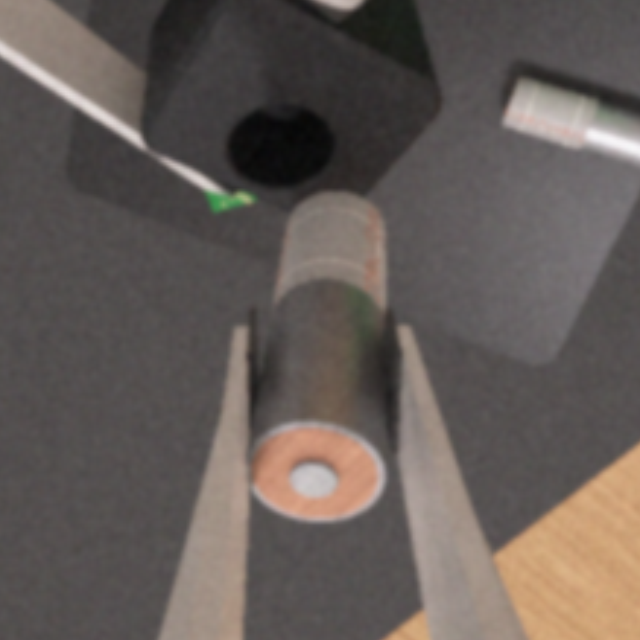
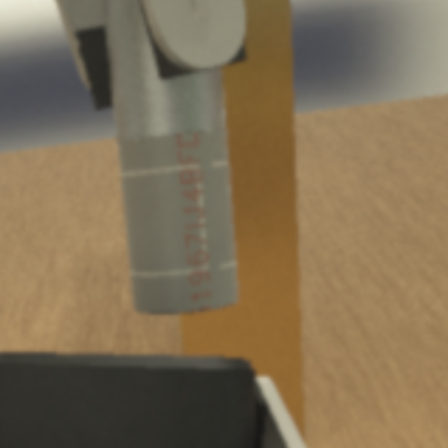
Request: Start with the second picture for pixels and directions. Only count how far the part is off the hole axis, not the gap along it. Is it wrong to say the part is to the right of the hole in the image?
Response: No
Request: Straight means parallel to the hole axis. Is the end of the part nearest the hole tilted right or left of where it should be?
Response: right
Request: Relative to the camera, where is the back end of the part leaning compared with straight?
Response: Toward the camera
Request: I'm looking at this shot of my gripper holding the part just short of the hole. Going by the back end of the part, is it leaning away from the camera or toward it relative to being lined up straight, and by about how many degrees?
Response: Toward the camera, 14°
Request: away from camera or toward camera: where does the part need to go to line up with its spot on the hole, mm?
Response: toward camera, 17 mm
